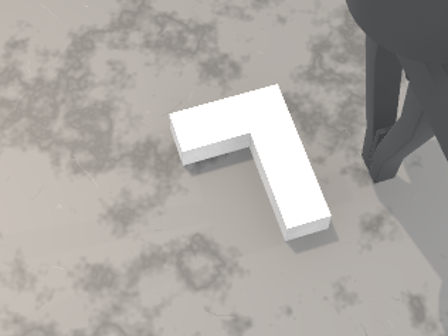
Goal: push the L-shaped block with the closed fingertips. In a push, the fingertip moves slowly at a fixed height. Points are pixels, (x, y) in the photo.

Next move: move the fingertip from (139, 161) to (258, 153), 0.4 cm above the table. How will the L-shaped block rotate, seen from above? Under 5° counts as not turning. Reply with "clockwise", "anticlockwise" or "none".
none

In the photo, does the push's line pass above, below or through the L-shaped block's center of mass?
Through it

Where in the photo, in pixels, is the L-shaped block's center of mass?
(258, 151)
